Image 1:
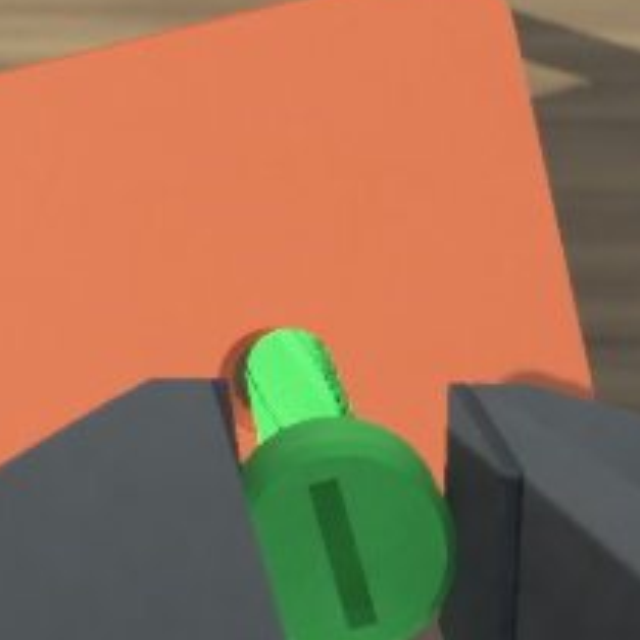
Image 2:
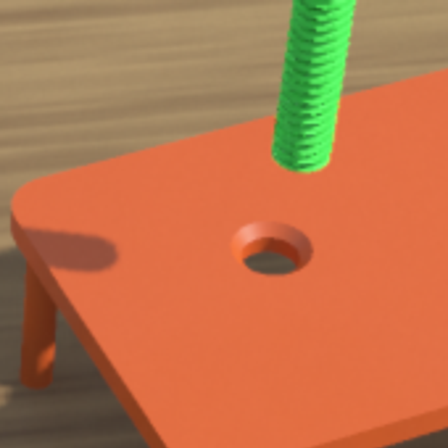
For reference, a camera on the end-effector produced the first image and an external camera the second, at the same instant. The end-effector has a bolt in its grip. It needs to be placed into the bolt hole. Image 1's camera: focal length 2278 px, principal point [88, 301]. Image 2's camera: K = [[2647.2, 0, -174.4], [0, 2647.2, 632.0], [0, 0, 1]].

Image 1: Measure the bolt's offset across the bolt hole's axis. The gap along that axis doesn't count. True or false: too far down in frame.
False
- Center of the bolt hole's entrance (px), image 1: [274, 382]
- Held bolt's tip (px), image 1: [289, 369]
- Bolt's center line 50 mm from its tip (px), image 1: [334, 524]
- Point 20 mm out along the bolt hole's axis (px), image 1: [286, 430]
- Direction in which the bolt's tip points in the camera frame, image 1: [0.02, -0.19, 0.98]
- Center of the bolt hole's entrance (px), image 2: [271, 248]
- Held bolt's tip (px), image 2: [300, 155]
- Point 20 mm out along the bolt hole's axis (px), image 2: [288, 135]
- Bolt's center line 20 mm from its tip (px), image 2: [319, 31]
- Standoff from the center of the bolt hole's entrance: 21.4 mm
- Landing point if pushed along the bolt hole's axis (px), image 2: [281, 276]
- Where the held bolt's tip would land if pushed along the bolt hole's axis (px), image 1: [276, 324]
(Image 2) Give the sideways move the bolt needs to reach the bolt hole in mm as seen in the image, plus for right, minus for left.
-1.9 mm
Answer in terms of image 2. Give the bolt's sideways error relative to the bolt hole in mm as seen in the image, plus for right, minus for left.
+1.9 mm
